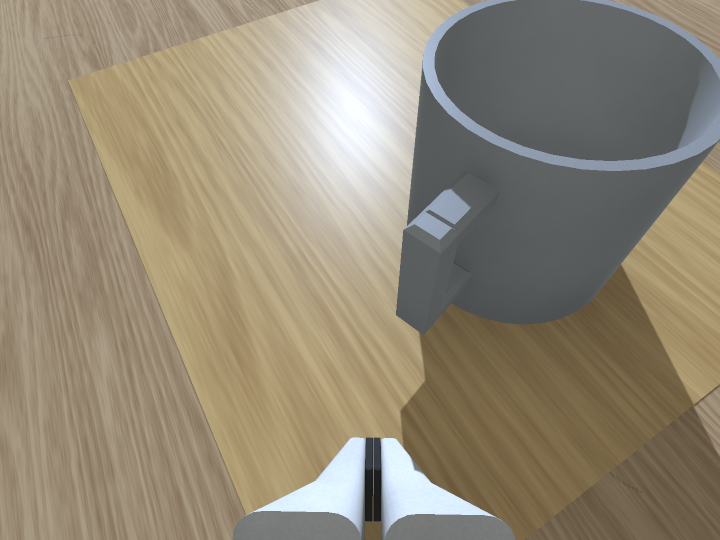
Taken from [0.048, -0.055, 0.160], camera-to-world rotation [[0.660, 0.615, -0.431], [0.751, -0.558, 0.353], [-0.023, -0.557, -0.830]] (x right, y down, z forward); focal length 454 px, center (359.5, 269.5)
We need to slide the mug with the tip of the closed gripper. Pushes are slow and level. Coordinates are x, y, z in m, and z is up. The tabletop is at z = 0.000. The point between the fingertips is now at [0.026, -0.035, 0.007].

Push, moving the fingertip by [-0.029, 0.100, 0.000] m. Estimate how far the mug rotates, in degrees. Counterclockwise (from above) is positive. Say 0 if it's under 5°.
0
